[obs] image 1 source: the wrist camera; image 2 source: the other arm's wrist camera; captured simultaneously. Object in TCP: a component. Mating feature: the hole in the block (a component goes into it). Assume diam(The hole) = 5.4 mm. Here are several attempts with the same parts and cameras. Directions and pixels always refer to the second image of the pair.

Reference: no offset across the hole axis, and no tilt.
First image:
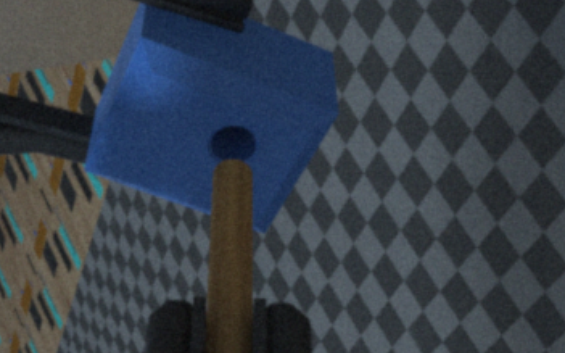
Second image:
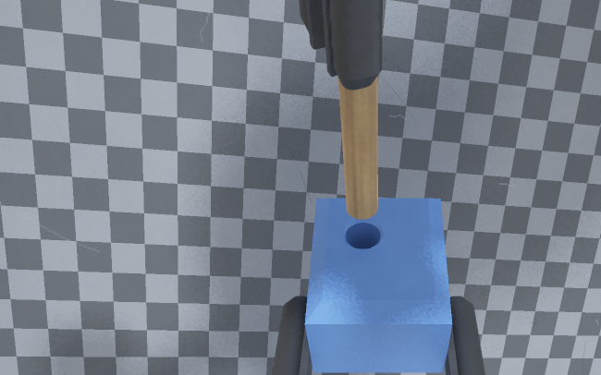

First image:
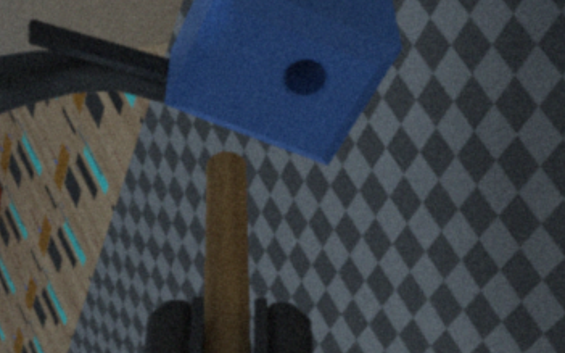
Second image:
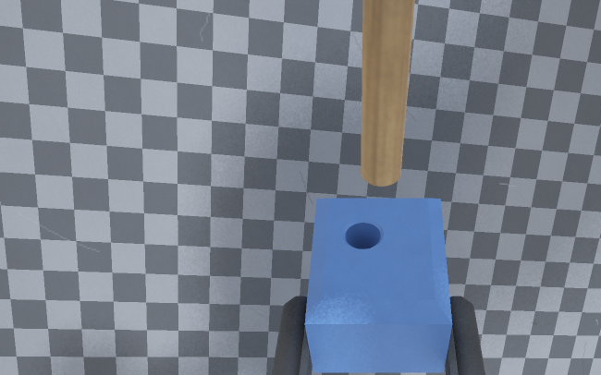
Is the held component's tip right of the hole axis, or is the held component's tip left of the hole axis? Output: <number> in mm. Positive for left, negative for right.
-2
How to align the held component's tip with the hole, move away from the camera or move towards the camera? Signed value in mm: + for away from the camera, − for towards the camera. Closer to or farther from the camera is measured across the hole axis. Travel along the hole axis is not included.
10
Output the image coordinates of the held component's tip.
(380, 175)
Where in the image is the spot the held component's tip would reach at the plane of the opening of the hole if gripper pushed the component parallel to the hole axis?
(380, 283)
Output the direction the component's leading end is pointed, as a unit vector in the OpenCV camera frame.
[-0.03, 0.64, 0.76]

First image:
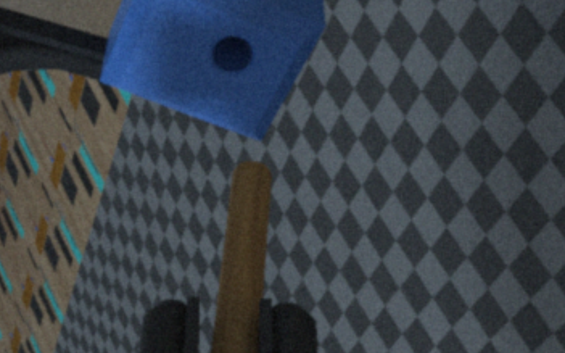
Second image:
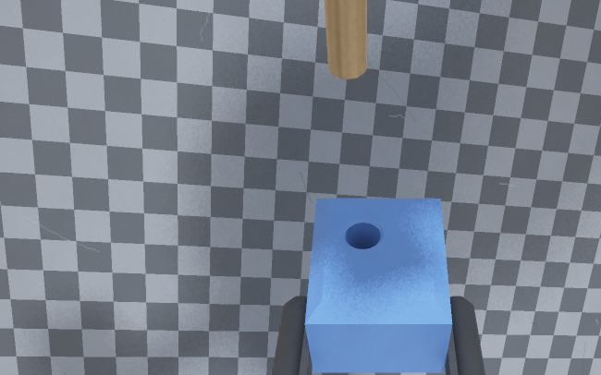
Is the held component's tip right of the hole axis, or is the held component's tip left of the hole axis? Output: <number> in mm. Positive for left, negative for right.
1
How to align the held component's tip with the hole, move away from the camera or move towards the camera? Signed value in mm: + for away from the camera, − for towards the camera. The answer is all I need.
-2
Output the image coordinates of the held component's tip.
(347, 69)
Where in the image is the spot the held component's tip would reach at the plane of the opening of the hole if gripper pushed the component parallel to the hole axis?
(354, 222)
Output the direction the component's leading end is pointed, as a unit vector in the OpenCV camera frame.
[-0.02, 0.57, 0.82]
